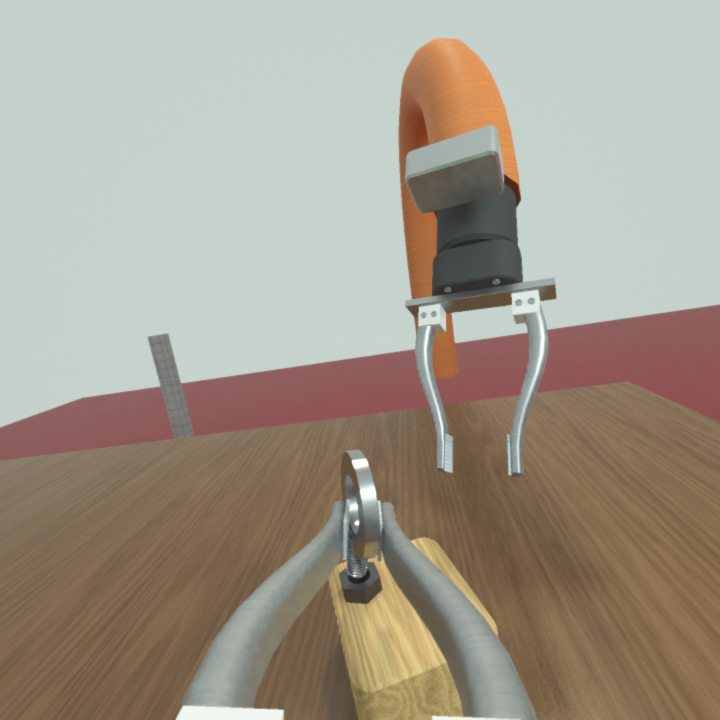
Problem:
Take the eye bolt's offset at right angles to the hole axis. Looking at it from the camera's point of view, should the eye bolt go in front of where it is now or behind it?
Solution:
behind

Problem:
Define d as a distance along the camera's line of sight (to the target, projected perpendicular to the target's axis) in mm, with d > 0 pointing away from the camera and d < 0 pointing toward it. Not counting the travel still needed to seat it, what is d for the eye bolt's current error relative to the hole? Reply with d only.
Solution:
-4.2

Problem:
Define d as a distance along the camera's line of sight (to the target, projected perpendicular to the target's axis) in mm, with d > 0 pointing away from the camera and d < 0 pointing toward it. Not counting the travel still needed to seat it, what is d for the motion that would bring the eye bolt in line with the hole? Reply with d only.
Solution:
4.2

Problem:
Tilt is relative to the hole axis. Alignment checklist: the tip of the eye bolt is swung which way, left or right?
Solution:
left

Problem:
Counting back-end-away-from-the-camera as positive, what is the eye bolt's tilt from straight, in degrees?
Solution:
-12 degrees
